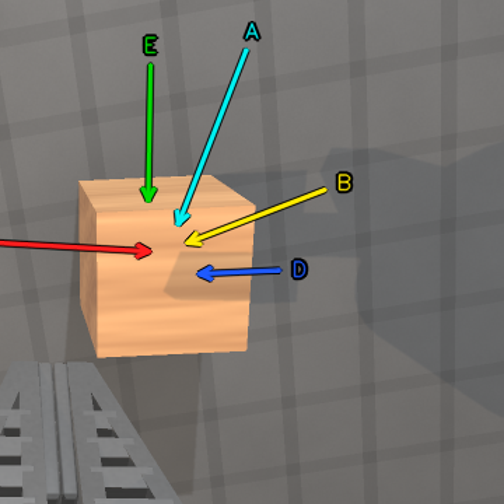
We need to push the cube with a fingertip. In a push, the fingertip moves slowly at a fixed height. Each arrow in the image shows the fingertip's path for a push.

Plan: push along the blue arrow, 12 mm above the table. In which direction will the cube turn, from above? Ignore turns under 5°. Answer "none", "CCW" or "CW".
CW
